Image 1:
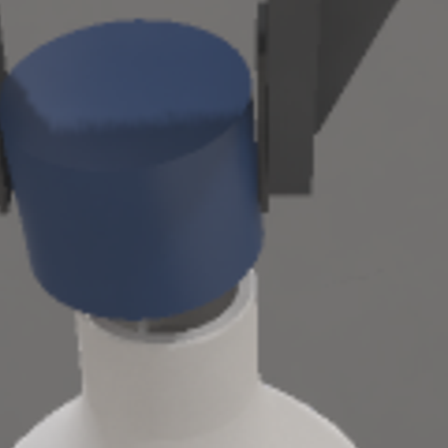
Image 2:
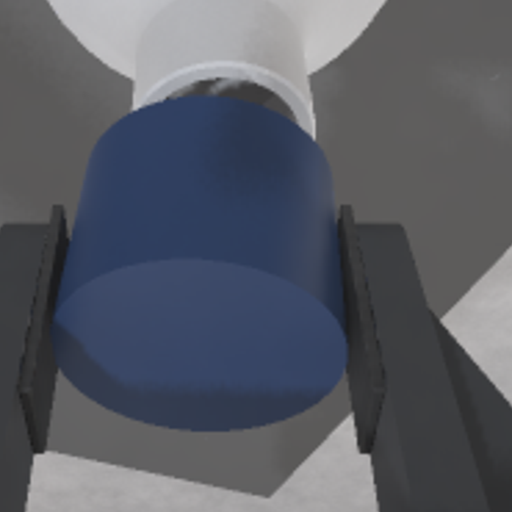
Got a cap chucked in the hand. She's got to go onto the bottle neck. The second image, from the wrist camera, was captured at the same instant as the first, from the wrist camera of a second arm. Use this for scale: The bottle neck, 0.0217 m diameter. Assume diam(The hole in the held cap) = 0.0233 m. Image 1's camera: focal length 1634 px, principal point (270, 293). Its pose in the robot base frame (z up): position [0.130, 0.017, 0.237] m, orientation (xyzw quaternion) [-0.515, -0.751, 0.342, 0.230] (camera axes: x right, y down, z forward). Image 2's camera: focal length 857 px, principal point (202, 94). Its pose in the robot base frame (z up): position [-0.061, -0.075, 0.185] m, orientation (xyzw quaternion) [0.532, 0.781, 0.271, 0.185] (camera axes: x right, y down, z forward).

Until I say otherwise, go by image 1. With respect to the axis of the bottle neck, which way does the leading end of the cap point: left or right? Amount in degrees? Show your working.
Leading end at (146, 240)
20 mm back along its center line: (125, 99)
If it were straight, that would be at (136, 95)
The difference has a component of 10.9 px left
At about 9.39 px/mm, that's 10.9 / 9.39 = 1.2 mm
Its rear end leans asin(1.2 / 20) = 3° that way, so its leading end points right
Answer: right, 3 degrees

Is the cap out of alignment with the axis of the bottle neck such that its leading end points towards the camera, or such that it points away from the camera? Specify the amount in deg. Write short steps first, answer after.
If it were straight, the cap would be seen about 51° from end-on
It's seen about 50° from end-on
Its rear end leans 51 - 50 = 1° towards the camera, so its leading end points away from the camera
Answer: away, 1 degree
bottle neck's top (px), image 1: (164, 283)
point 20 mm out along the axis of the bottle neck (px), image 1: (155, 146)
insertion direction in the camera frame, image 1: [0.01, 0.75, 0.66]
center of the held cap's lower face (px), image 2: (208, 188)
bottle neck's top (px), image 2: (222, 138)
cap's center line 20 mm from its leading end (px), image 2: (198, 345)
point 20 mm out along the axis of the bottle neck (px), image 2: (226, 273)
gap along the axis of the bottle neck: 7.3 mm
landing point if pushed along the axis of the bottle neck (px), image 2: (208, 144)
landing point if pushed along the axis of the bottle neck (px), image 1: (150, 288)

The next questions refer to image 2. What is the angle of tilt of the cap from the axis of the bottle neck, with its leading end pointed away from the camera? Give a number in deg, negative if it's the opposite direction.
-2
